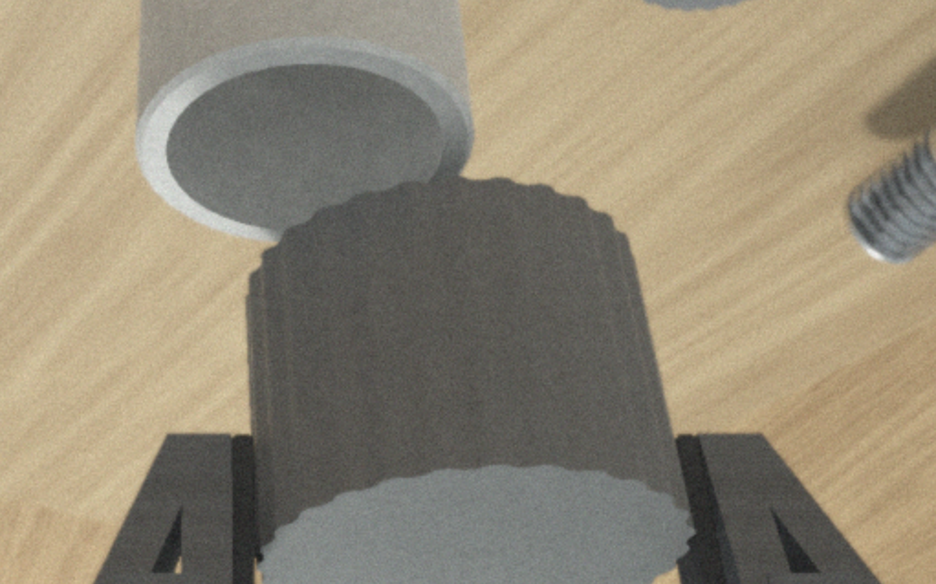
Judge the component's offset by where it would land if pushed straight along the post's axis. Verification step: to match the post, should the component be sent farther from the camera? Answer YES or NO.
NO
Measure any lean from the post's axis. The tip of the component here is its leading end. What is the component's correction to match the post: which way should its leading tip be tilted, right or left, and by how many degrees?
Right, 2 degrees
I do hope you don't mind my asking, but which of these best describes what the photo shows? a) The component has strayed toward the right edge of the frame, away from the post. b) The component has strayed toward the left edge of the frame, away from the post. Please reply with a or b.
a
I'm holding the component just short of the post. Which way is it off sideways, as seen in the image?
Right.
